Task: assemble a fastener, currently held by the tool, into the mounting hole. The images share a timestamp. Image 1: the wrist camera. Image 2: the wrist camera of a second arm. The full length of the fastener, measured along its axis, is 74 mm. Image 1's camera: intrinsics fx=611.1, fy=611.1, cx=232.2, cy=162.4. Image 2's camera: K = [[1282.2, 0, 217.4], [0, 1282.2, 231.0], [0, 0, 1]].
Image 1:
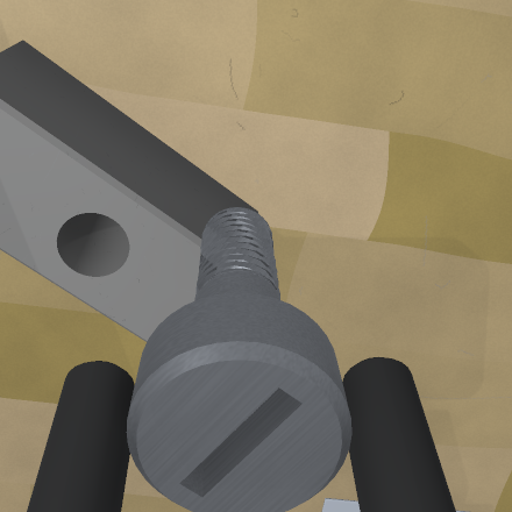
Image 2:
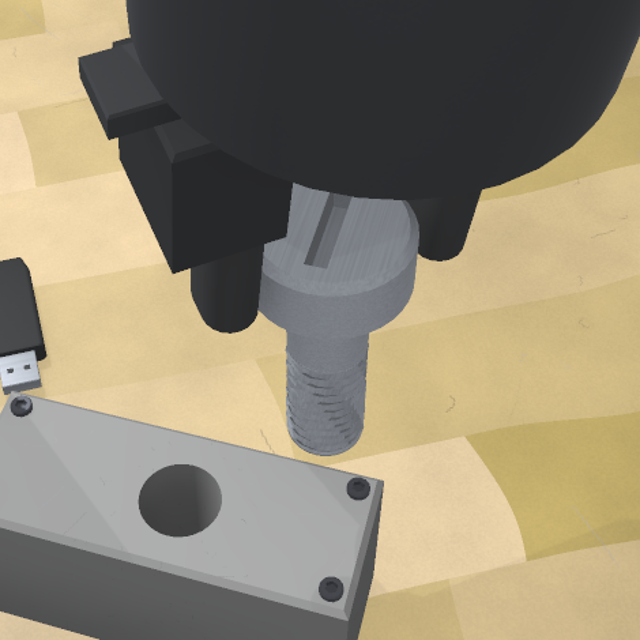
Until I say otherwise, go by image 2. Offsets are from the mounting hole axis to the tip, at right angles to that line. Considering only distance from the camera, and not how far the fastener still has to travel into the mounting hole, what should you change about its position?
Move it closer to the camera
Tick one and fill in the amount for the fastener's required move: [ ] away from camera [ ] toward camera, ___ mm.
Toward camera, 19 mm
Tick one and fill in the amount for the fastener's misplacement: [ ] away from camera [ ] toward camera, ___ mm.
Away from camera, 19 mm
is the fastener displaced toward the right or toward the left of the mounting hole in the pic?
toward the right
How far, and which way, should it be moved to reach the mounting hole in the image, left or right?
37 mm left
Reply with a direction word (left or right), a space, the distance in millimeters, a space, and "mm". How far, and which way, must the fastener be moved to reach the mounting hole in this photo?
left 37 mm
